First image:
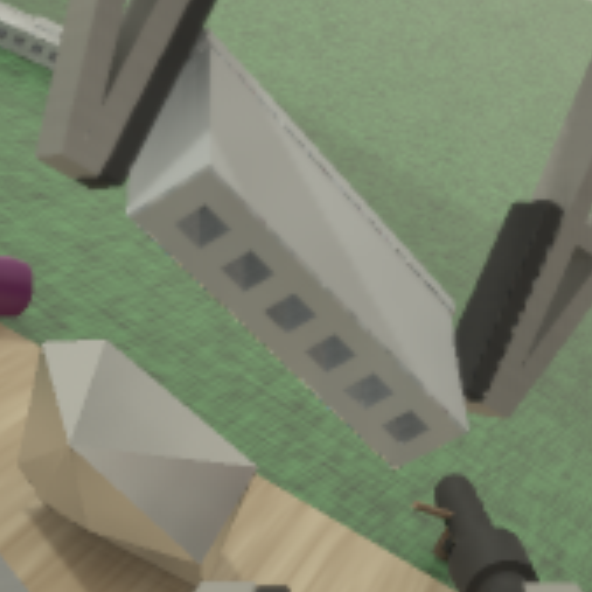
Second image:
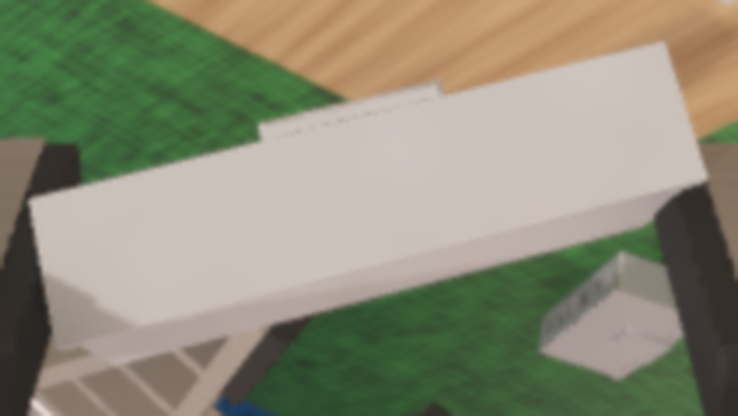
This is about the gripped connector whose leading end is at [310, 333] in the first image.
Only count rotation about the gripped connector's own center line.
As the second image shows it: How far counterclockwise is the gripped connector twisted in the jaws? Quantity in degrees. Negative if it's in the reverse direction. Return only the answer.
15
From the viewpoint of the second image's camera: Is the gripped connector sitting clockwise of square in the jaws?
no
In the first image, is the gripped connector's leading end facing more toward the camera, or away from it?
toward
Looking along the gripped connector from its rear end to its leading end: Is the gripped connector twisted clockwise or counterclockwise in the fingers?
counterclockwise
